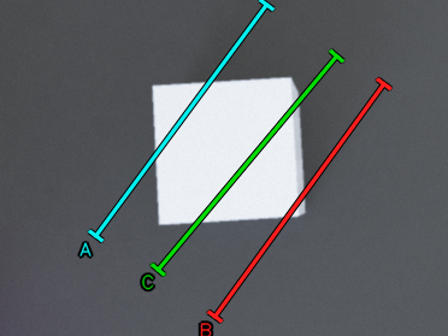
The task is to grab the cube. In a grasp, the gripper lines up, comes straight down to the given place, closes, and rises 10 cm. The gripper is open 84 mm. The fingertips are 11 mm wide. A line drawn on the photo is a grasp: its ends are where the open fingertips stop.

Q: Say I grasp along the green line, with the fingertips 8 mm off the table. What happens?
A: It's held firmly, and lifts cleanly.
